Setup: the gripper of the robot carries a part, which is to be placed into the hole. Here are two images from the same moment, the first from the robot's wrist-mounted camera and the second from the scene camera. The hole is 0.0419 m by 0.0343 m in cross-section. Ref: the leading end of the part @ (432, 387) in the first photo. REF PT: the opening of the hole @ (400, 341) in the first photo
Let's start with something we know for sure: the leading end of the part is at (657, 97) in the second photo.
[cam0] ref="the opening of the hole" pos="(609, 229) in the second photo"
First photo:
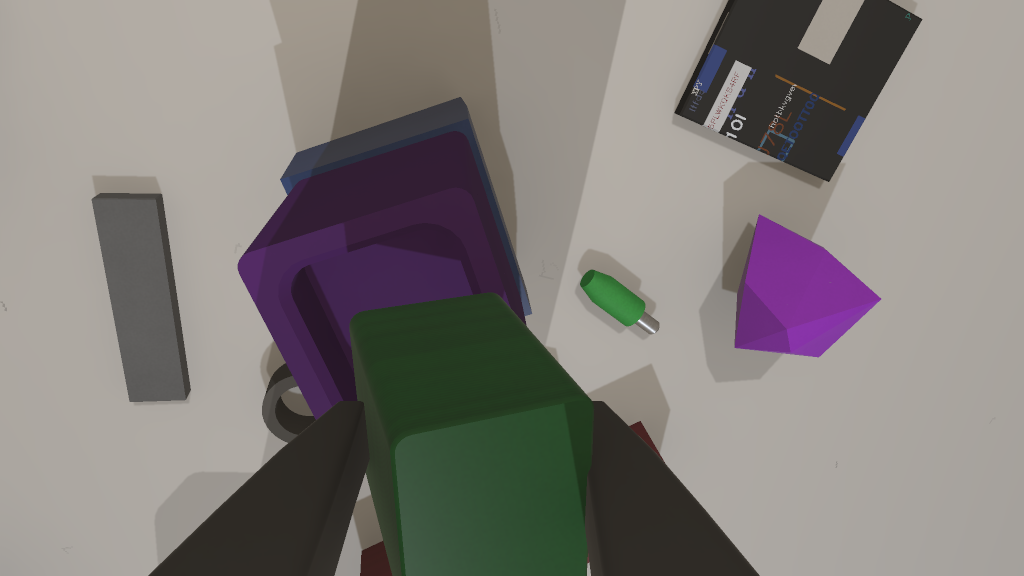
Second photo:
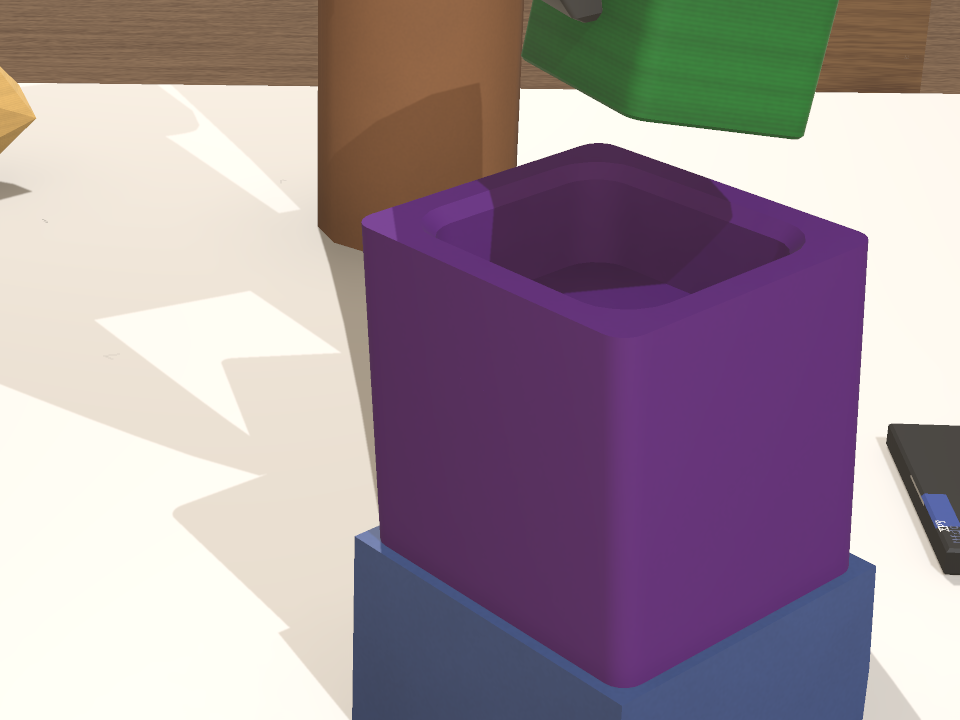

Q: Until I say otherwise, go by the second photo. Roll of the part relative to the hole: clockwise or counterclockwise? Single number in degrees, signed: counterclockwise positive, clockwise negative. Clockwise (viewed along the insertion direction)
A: -17

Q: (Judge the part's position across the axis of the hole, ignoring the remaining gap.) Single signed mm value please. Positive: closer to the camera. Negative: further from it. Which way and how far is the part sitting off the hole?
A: -3.2

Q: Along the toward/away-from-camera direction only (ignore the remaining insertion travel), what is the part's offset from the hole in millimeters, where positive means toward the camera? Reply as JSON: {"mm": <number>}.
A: {"mm": -3.2}

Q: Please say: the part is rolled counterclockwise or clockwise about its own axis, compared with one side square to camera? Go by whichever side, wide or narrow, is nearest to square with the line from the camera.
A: counterclockwise

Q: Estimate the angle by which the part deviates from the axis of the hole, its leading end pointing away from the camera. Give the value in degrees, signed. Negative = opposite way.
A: -9

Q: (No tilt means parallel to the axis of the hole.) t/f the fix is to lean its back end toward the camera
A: true

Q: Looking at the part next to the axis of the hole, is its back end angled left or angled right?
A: right

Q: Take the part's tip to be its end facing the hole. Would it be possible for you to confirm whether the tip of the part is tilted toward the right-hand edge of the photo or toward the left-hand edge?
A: It is tilted toward the left-hand edge.
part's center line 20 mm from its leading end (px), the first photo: (463, 449)
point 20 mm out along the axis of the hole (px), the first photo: (392, 395)
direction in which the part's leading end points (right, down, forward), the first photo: [-0.34, -0.36, 0.87]
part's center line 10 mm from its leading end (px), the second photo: (674, 24)
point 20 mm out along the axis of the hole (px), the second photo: (609, 89)
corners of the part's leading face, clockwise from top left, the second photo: (518, 57), (679, 78), (805, 141), (631, 119)
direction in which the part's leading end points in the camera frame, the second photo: [-0.20, 0.93, 0.30]
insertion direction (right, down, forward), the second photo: [0.03, 0.90, 0.44]
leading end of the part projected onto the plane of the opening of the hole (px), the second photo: (656, 220)
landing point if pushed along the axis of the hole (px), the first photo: (435, 340)
